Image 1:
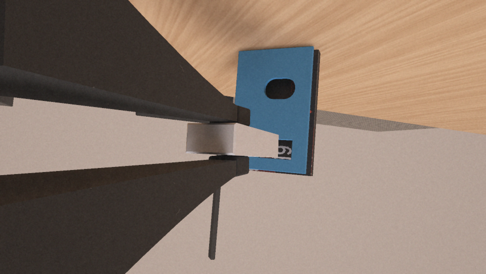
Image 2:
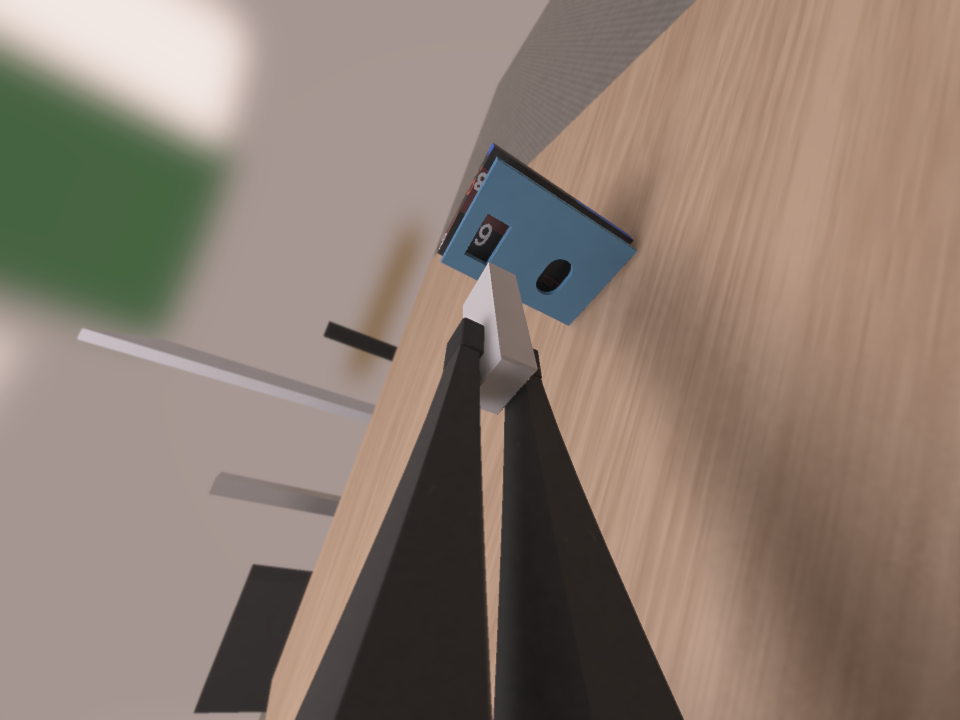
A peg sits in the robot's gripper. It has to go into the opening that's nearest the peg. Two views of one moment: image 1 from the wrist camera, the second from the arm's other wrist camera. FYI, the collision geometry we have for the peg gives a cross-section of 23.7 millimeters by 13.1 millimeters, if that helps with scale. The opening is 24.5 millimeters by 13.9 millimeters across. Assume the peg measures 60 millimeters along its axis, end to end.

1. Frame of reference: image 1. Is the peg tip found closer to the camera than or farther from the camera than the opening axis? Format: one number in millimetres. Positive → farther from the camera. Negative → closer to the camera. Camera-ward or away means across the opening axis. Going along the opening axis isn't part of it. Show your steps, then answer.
Image 1: tip at (259, 145), opening at (275, 148)
Image 2: tip at (488, 289), opening at (487, 241)
Let g be the gap along the axis, d the offset away from image 1's camera, and s the offset downward in image 1
s ≈ -0.1 mm
In image 1 it looks 9.3 mm out along the axis: 0.3 g + 0.96 d = 9.3
In image 2 it looks 20.2 mm out along the axis: 0.41 g - 0.64 d - 0.66 s = 20.2
Solving: g = 43.2 mm, d = -3.8 mm
Answer: -3.8
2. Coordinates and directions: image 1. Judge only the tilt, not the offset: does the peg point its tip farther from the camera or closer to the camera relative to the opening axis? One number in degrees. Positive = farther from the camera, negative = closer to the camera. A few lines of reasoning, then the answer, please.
If it were straight, the peg would be seen about 20° from end-on
It's seen about 20° from end-on
Its rear end leans 20 - 20 = 0°
Answer: 0
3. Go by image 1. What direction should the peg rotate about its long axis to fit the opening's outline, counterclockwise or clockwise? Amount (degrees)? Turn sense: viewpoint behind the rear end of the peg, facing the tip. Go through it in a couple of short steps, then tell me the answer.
Across its tip, its midline runs from (259, 155) to (259, 136)
Matched to the opening, that would run from (258, 155) to (260, 136)
So it's rolled about 2° counterclockwise
Answer: 2 degrees clockwise
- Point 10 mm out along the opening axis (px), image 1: (270, 148)
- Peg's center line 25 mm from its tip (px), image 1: (242, 143)
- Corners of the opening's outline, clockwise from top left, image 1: (259, 138), (292, 140), (290, 159), (258, 157)
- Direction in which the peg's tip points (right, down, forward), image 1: [0.40, 0.08, 0.92]
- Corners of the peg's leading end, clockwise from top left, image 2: (489, 263), (512, 275), (487, 313), (465, 303)
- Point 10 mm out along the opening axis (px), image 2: (488, 249)
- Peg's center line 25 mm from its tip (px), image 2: (492, 322)
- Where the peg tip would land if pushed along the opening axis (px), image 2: (483, 246)
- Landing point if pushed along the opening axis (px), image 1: (279, 149)
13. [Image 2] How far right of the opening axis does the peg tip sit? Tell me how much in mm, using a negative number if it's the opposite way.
-2.6
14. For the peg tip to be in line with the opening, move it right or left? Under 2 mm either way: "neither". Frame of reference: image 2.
Right
